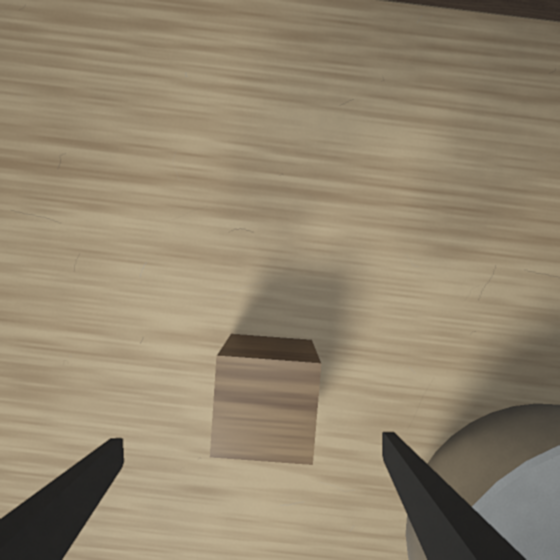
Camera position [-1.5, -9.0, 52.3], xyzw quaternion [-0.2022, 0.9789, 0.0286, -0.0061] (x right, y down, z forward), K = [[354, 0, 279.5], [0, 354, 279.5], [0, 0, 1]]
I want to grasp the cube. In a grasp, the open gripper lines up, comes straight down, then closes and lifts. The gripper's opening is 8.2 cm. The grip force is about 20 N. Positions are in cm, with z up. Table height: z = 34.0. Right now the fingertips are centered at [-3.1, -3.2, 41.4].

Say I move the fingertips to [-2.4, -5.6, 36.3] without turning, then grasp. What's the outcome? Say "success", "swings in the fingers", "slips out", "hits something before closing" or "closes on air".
slips out

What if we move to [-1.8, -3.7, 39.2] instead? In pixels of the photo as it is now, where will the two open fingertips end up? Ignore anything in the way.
[122, 392] and [339, 387]

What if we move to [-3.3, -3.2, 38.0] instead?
[164, 408] and [362, 403]

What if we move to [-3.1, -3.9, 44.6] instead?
[72, 500] and [434, 492]
